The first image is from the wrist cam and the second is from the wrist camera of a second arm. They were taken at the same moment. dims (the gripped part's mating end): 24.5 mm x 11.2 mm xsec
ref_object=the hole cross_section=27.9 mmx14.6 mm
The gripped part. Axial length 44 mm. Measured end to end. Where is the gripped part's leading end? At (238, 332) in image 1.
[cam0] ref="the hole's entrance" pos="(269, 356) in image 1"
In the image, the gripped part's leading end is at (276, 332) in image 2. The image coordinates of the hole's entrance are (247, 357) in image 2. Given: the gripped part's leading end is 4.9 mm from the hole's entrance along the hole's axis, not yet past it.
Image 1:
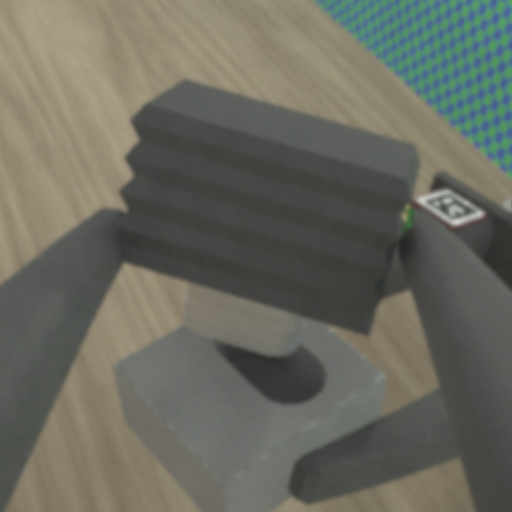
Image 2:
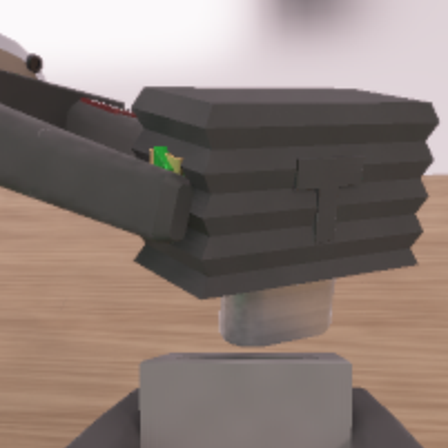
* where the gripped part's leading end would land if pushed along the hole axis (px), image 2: (276, 356)

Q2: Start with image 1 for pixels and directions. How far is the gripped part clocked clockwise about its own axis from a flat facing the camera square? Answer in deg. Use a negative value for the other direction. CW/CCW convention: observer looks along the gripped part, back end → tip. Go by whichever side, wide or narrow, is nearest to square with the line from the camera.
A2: 8

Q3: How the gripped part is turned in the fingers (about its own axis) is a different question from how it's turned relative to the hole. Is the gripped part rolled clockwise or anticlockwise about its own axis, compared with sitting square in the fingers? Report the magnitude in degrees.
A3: clockwise, 11°

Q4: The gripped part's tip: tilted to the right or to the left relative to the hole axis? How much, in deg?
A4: left, 14°
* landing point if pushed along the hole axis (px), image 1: (239, 348)

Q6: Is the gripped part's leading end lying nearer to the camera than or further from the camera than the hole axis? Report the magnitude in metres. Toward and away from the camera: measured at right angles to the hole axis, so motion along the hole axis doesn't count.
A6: further, 0.0026 m
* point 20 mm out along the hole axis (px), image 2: (247, 253)

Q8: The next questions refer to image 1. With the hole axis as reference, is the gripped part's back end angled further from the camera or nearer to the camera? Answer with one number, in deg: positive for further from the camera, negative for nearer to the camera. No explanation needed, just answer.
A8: 15
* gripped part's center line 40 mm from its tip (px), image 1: (282, 146)

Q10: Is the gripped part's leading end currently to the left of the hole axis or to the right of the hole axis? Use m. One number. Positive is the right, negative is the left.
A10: -0.0059

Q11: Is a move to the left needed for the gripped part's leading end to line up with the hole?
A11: no
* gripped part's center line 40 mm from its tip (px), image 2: (290, 119)

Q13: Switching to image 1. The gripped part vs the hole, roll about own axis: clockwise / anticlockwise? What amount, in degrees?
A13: anticlockwise, 37°

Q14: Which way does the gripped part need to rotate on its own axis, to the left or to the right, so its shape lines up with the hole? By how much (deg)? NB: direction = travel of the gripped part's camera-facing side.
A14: left, 37°
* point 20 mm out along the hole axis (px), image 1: (267, 285)
